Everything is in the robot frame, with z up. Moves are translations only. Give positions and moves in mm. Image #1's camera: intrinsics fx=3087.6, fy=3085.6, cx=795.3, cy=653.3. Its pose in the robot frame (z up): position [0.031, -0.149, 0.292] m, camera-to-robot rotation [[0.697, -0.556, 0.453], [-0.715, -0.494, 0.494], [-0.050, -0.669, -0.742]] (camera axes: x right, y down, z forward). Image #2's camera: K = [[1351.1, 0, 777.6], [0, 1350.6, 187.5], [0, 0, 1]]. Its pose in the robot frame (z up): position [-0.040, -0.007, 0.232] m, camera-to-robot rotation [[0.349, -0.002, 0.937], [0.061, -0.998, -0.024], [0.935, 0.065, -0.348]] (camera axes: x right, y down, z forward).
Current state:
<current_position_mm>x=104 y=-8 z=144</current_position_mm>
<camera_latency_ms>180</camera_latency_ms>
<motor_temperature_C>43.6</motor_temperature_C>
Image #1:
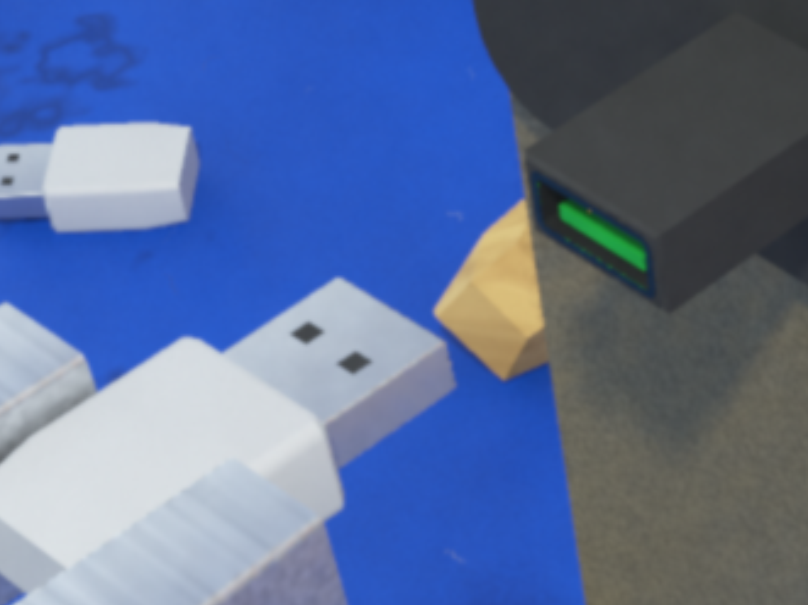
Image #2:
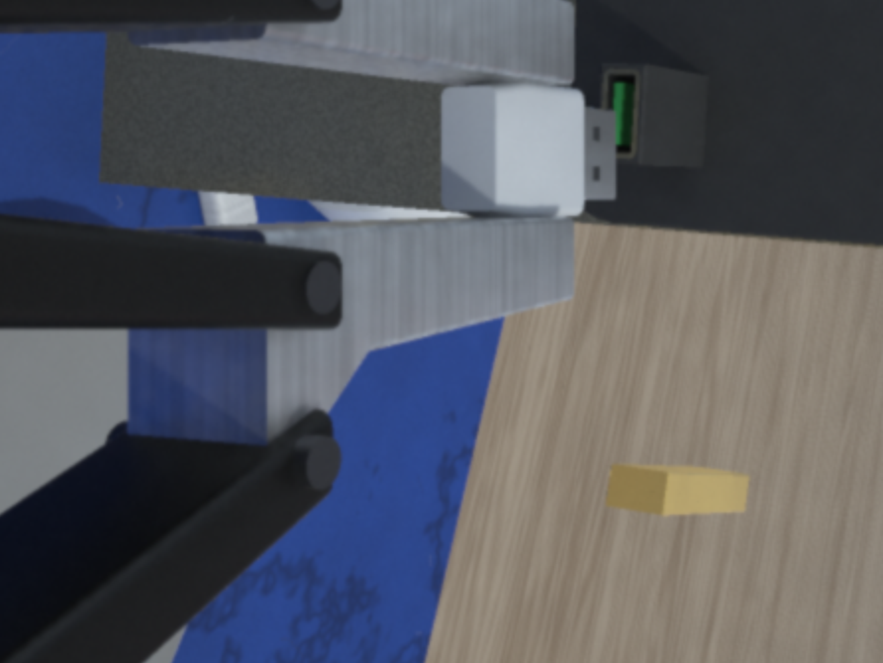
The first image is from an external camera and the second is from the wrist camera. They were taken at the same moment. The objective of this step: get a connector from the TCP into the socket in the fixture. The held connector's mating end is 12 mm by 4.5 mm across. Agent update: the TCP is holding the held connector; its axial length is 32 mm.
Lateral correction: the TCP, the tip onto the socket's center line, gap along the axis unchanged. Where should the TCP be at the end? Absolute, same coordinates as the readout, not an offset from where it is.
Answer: x=104 y=-2 z=134
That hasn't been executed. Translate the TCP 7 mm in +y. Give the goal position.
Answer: x=104 y=-1 z=144
